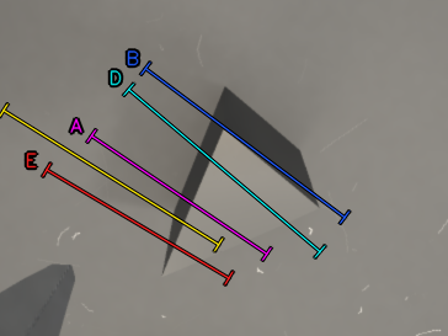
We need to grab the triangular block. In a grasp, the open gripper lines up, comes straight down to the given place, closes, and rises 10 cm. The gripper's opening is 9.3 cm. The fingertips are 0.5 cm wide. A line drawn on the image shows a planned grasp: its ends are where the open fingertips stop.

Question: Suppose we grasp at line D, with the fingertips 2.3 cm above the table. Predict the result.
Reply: It's held firmly, and lifts cleanly.
